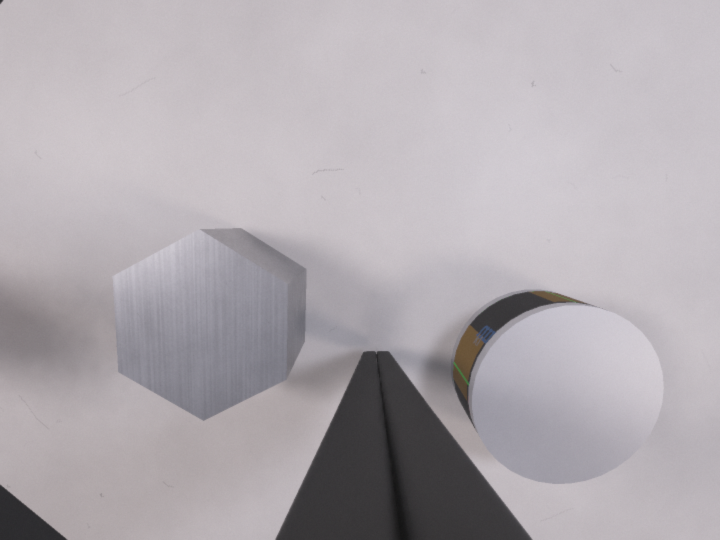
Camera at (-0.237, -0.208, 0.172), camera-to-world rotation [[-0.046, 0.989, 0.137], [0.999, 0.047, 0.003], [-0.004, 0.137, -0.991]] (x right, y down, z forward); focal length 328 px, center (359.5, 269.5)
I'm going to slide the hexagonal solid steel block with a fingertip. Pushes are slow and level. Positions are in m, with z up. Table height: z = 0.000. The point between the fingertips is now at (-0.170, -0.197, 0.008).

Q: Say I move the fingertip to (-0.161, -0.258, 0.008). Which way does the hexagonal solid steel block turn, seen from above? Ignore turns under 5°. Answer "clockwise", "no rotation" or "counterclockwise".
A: clockwise

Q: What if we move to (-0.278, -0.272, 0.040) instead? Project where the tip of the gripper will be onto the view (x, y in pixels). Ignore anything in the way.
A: (200, 109)

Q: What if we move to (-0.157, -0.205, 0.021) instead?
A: (360, 389)
